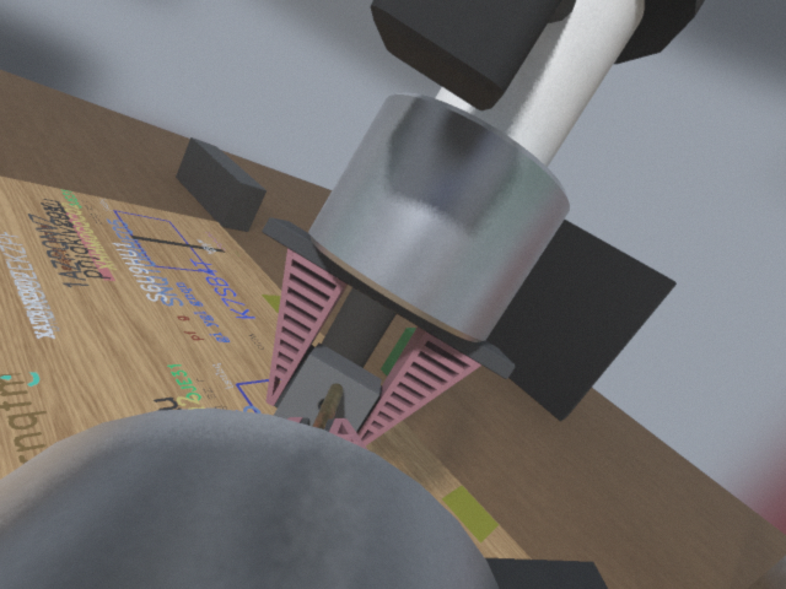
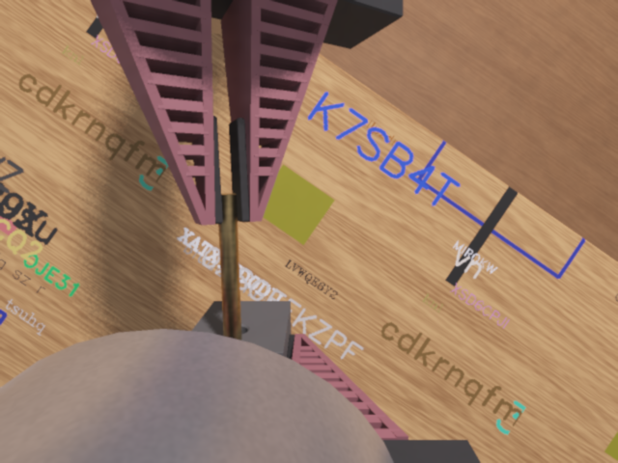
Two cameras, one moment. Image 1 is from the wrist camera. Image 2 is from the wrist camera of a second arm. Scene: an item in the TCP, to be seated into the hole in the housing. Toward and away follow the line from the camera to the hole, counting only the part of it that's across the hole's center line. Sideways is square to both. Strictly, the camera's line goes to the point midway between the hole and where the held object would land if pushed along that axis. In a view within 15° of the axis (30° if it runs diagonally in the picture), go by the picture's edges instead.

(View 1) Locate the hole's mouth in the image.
(326, 407)
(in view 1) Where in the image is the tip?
(336, 390)
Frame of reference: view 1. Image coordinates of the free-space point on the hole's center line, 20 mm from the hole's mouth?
(315, 434)
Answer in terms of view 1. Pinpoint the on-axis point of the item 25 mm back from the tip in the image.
(323, 420)
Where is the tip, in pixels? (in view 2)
(232, 339)
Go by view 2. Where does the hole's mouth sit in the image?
(236, 329)
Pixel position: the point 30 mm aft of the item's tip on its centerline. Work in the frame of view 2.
(228, 231)
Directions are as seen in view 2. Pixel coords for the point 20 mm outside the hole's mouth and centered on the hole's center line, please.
(234, 263)
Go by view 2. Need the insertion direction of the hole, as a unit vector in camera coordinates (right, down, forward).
[0.00, 0.99, 0.16]
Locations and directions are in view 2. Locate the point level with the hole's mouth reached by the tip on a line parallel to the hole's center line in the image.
(232, 341)
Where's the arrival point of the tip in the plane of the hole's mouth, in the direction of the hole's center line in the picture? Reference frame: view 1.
(336, 389)
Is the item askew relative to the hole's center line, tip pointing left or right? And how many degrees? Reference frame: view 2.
0 degrees
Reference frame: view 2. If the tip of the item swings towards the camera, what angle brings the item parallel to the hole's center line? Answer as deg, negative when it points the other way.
0
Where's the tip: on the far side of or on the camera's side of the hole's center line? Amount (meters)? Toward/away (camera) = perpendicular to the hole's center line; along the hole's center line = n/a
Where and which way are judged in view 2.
camera's side, 0.008 m
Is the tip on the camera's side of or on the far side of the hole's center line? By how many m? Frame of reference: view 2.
camera's side, 0.008 m
